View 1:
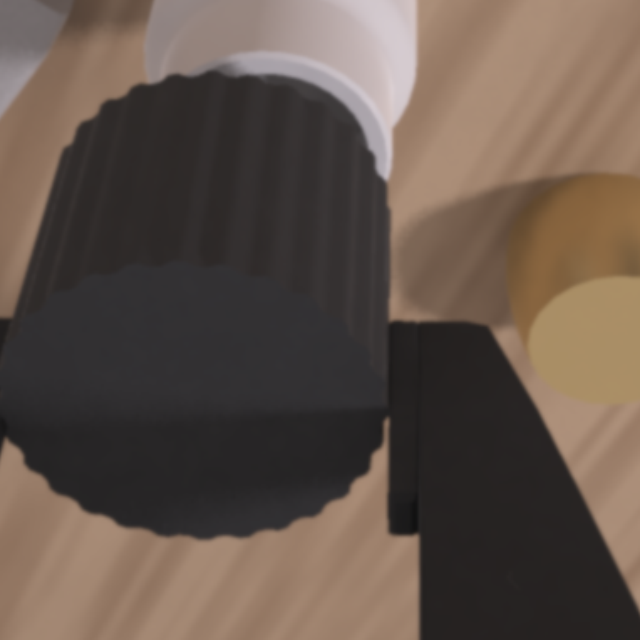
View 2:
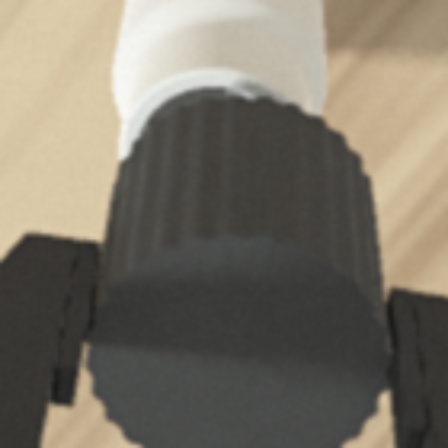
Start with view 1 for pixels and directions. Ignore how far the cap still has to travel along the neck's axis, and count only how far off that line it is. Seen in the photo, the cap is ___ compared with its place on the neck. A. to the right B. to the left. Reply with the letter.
B
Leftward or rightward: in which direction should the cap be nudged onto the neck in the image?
Rightward
